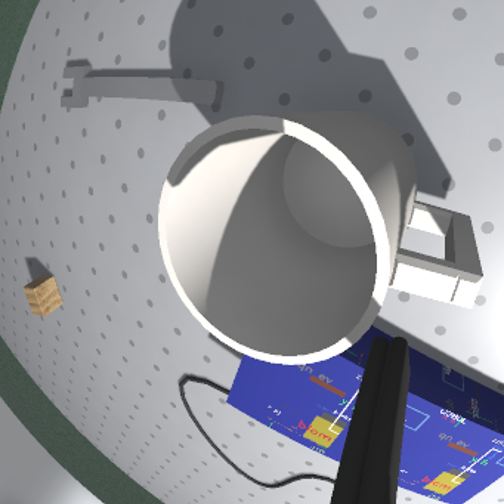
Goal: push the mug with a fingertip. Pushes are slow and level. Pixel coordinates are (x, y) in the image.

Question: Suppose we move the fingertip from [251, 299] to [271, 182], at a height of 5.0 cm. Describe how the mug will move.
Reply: It slides, and turns clockwise by about 45° (seen from above).

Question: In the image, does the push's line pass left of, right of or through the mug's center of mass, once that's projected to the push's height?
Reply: Left of it

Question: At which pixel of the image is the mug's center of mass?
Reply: [332, 207]

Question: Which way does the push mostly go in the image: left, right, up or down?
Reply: up
